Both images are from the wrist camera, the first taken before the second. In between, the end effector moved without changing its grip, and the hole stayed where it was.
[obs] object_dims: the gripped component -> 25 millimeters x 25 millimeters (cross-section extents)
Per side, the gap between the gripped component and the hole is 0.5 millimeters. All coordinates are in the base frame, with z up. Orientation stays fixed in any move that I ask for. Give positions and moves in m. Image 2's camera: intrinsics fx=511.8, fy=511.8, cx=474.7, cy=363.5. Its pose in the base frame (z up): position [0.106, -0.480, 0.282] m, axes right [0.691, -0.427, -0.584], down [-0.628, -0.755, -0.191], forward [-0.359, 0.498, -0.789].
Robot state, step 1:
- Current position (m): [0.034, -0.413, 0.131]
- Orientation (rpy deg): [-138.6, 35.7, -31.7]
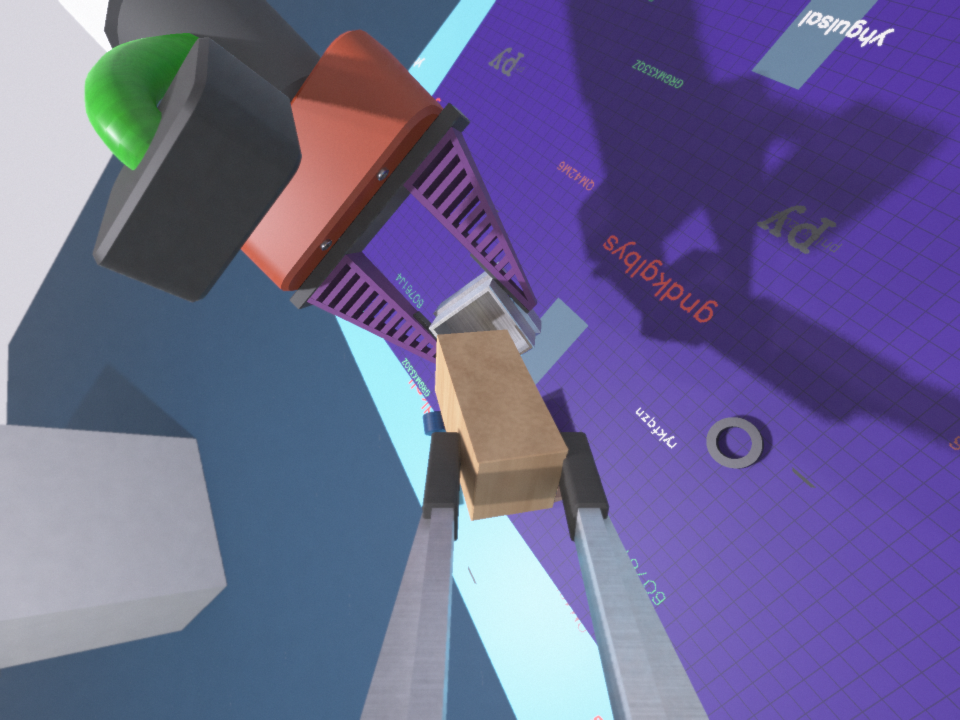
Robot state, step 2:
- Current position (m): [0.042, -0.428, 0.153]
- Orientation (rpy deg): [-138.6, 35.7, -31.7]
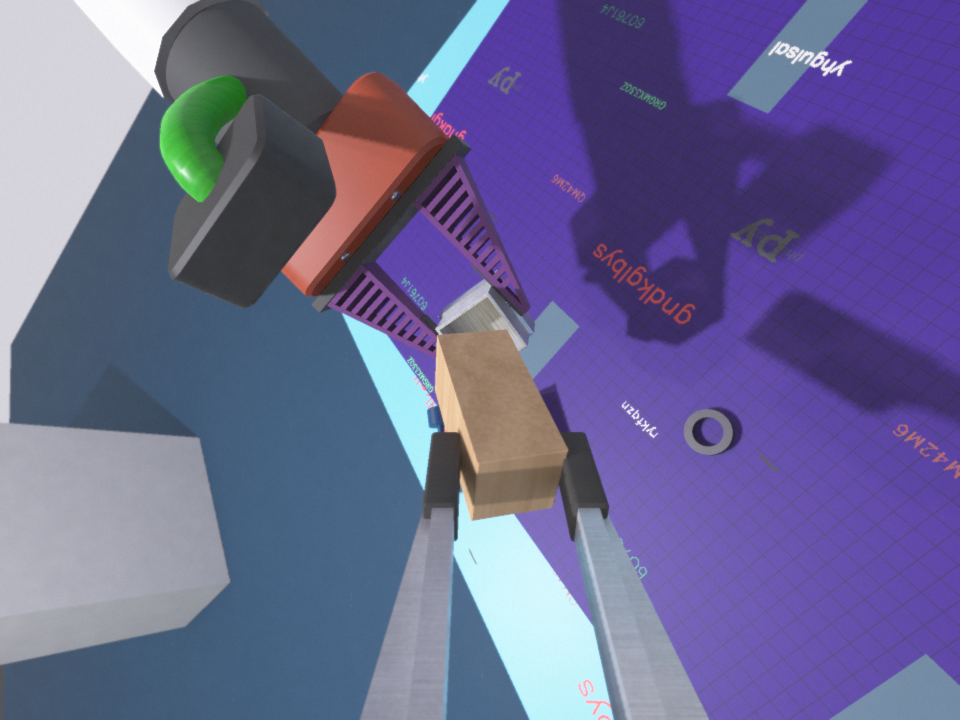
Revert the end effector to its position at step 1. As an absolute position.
[0.034, -0.413, 0.131]
